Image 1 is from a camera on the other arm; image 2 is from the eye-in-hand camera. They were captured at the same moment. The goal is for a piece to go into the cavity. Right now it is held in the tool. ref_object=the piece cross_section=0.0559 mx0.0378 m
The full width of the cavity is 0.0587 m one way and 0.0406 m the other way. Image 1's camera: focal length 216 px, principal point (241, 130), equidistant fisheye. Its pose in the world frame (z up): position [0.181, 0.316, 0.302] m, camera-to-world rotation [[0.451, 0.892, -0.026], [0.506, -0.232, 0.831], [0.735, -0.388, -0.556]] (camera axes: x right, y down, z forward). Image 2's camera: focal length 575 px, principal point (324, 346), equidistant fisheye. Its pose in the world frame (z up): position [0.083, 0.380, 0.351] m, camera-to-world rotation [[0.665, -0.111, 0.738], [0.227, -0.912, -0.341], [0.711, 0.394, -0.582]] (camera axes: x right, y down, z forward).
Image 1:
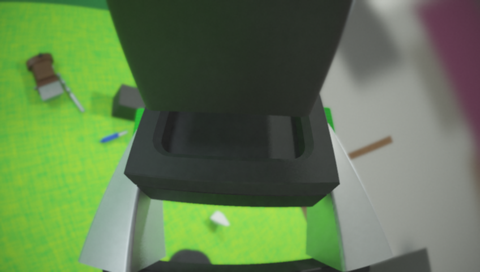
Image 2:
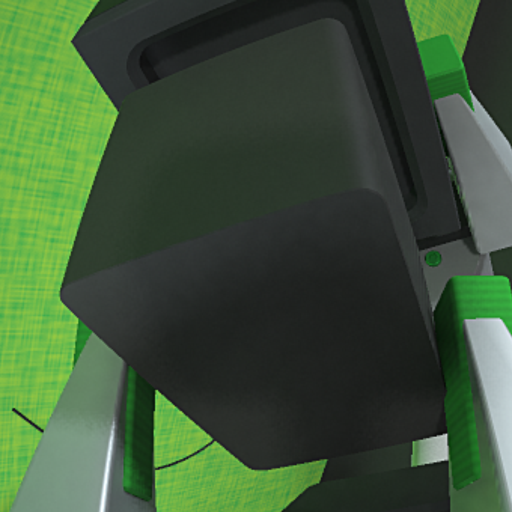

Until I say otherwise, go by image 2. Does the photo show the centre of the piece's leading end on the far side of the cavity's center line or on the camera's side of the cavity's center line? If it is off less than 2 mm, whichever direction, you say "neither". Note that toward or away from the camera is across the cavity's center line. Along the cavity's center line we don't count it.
neither
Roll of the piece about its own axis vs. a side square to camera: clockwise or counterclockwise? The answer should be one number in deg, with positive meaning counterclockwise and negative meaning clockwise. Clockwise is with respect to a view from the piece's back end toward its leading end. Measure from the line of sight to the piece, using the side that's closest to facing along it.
+20
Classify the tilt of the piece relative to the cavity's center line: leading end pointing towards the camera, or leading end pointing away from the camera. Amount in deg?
0 deg
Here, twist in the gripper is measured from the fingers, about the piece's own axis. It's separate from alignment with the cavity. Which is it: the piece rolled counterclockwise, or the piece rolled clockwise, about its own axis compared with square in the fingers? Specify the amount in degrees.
20 deg counterclockwise
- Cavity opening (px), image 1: (236, 75)
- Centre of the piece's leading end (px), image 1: (233, 40)
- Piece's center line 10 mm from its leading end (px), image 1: (234, 10)
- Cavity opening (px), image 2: (292, 140)
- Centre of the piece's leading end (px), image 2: (286, 182)
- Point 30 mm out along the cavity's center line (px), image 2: (297, 246)
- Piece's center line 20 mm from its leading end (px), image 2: (289, 263)
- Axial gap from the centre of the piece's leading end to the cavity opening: 13.6 mm
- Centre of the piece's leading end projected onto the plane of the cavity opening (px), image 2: (285, 140)
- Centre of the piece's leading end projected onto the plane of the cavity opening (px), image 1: (233, 74)
